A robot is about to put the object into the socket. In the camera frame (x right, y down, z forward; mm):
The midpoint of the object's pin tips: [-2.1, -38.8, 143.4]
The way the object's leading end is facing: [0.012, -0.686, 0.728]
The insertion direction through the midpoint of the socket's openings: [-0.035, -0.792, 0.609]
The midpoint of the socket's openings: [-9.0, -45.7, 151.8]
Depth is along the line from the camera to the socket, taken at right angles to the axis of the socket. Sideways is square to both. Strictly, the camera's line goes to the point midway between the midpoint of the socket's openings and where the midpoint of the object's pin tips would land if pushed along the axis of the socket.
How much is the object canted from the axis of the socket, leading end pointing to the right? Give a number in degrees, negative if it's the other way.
+3
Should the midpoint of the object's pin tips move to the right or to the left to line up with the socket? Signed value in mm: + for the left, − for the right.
+6.5
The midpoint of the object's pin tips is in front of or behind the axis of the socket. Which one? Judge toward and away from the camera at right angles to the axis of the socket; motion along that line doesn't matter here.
In front
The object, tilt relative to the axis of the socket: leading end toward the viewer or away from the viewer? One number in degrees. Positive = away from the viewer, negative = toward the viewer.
+9
